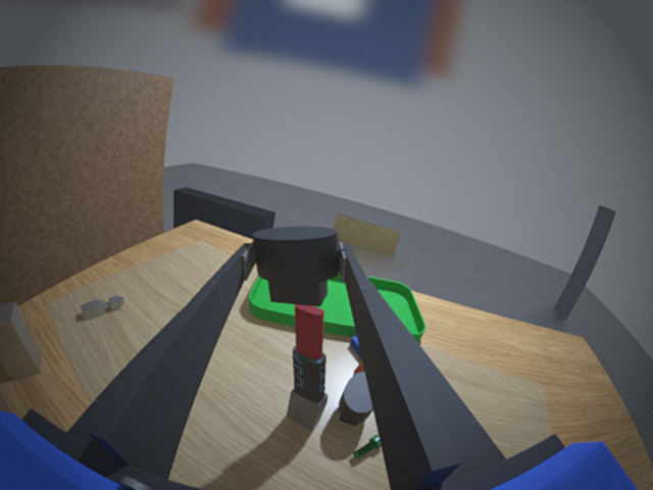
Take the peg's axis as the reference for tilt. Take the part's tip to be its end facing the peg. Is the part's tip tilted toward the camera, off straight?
Yes.

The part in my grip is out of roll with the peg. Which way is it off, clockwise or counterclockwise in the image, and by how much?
Counterclockwise, by 17°.

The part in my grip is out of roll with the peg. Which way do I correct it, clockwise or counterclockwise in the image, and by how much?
Clockwise, by 17°.

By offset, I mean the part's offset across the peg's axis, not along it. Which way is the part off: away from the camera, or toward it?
toward

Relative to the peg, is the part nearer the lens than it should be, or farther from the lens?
Nearer

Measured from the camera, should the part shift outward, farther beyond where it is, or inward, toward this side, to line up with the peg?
Outward

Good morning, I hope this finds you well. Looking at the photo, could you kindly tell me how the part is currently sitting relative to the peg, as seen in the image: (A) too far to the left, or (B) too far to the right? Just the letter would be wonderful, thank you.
A

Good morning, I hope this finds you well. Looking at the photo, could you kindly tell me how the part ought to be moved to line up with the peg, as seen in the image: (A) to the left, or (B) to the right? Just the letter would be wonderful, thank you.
B

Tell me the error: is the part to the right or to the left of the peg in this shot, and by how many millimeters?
To the left, 5.6 millimeters

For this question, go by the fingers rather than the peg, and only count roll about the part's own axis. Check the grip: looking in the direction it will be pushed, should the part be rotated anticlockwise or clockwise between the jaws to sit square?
It should be rotated anticlockwise between the jaws.

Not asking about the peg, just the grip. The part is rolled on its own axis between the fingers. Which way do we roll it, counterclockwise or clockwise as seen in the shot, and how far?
Counterclockwise, 17°

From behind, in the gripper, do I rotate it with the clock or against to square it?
against

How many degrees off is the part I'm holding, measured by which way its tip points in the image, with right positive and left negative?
5°

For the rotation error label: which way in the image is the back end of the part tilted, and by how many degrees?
Left, 5°
